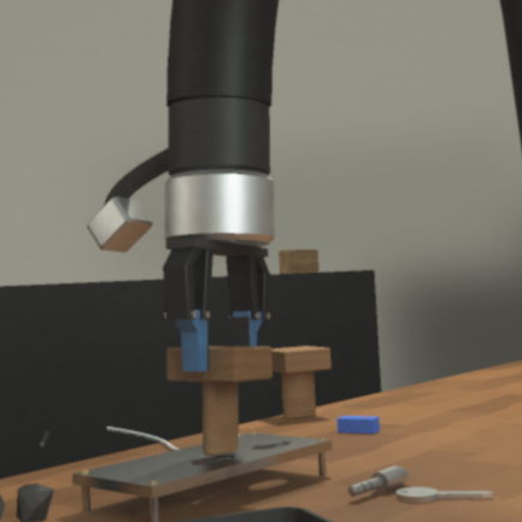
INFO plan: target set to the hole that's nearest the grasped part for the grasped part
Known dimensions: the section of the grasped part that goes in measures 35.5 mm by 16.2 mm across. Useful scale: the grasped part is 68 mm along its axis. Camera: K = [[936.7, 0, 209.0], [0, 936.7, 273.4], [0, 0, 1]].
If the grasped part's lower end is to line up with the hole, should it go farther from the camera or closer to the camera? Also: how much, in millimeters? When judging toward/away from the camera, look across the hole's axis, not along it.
Hard to tell from this view: probably between 15 mm closer and 3 mm farther. A closer look or another angle would help.
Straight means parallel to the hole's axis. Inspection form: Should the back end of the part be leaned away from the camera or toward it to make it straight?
The back end should be leaned 3° toward the camera.
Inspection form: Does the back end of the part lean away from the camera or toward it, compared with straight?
The back end leans 3° away from the camera.
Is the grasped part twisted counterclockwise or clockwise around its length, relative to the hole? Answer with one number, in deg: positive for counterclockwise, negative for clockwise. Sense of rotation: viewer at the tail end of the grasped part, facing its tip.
+12
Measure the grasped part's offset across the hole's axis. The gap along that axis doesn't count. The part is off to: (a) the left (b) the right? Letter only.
b
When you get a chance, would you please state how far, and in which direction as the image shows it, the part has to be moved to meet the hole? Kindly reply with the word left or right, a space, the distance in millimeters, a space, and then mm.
left 7 mm
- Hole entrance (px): (211, 460)
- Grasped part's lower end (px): (221, 452)
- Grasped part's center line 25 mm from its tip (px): (220, 413)
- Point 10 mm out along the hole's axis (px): (210, 444)
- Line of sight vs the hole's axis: 80°
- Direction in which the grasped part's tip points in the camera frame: [0.01, 1.00, -0.06]
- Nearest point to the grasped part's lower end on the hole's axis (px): (210, 455)
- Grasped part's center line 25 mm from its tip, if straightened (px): (218, 413)
